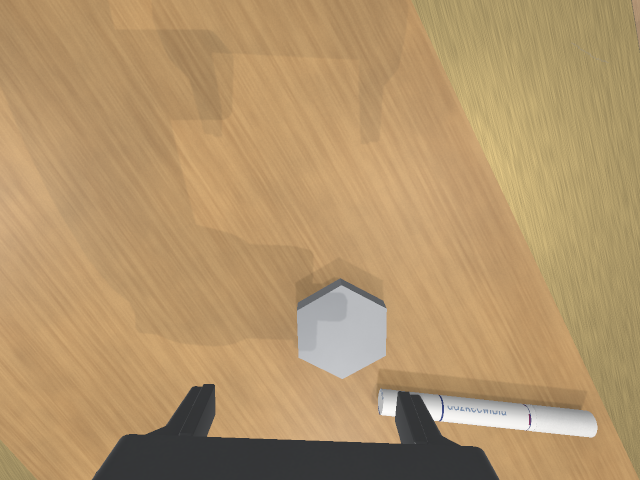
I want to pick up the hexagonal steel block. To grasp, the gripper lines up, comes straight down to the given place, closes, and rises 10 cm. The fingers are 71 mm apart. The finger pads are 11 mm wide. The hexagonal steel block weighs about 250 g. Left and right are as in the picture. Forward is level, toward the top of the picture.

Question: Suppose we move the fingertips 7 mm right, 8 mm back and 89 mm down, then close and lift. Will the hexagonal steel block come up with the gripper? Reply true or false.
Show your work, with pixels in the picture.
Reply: Open fingertips: [265, 319] and [378, 324]
Their height above the table: 5 mm
Way in: a finger hits the hexagonal steel block at [382, 319].
Answer: false
